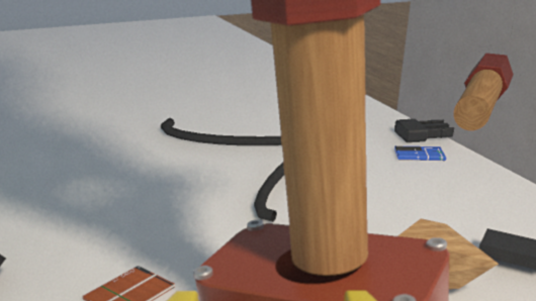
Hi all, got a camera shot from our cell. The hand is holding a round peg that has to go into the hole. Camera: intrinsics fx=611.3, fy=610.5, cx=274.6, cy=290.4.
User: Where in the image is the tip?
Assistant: (329, 254)
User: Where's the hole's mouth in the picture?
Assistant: (318, 261)
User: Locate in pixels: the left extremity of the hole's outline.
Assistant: (275, 265)
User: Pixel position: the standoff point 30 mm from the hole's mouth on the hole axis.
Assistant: (310, 176)
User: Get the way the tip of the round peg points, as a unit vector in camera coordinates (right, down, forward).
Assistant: [0.10, 0.84, 0.54]
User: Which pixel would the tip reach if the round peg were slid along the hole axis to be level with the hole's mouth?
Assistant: (330, 261)
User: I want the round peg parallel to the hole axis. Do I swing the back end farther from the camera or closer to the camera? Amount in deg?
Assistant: Farther, 2 deg
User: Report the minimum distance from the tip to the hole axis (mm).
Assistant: 4 mm
